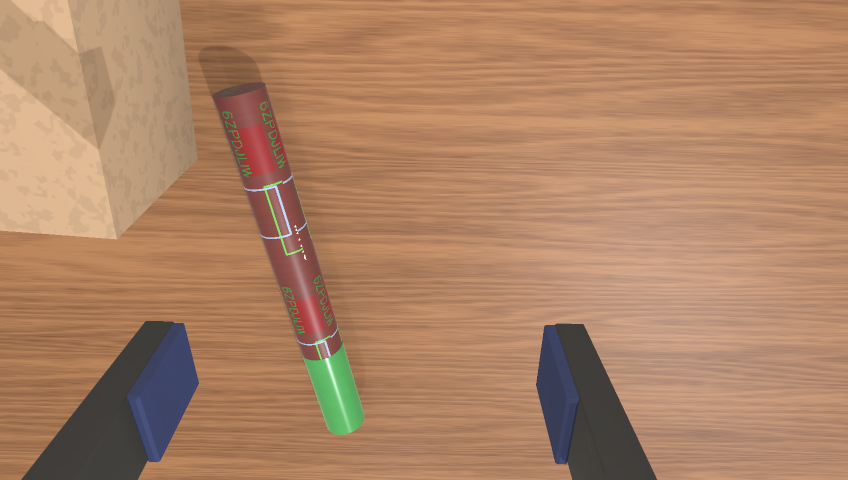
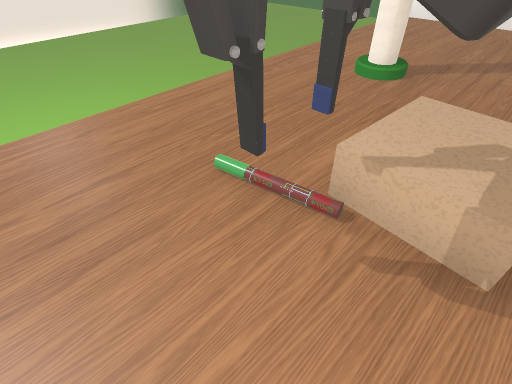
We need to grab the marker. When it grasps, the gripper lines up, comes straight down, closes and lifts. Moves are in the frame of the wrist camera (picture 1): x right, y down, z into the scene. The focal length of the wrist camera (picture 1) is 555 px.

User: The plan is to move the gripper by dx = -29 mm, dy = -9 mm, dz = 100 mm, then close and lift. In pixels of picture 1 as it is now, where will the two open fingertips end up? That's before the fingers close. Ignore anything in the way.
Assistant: [226, 271] and [400, 272]

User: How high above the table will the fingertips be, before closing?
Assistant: 6 mm

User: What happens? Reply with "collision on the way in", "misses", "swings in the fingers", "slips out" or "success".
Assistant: success

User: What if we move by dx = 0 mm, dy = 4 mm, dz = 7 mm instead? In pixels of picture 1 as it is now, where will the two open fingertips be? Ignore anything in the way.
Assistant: [208, 365] and [531, 367]

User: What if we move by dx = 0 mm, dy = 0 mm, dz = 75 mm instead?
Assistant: [291, 304] and [489, 305]

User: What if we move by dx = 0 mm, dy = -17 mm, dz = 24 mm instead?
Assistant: [236, 257] and [517, 259]

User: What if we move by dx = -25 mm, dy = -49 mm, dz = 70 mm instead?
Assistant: [207, 147] and [411, 148]

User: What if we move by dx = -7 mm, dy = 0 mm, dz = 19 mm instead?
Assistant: [196, 335] and [489, 337]

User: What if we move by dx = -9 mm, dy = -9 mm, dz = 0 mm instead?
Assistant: [143, 301] and [490, 303]

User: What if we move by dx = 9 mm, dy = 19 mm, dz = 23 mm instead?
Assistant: [275, 415] and [558, 417]
